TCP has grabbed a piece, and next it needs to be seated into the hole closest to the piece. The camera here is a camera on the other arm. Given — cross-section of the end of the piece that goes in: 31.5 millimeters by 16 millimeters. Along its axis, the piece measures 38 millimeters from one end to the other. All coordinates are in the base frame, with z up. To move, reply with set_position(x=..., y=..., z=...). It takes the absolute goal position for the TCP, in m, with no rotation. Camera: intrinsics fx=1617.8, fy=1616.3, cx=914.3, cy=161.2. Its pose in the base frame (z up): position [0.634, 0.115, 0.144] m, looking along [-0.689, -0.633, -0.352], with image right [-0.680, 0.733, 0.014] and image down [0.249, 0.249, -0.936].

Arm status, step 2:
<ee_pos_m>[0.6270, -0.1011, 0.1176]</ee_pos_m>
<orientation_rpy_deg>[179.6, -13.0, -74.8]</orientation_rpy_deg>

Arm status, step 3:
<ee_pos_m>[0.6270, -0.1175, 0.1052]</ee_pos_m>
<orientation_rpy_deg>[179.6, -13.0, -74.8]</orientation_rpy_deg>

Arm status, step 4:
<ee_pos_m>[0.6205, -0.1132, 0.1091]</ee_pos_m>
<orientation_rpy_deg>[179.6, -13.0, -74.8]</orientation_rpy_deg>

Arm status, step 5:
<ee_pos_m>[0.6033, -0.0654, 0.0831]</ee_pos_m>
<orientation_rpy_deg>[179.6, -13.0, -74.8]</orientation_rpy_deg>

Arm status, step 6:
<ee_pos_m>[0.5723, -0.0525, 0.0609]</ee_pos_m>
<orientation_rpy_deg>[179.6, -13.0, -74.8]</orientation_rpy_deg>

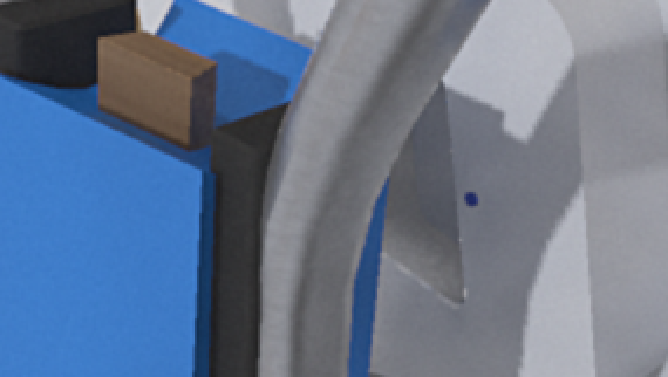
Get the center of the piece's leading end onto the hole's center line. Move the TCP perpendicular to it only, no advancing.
set_position(x=0.5727, y=-0.0538, z=0.0606)
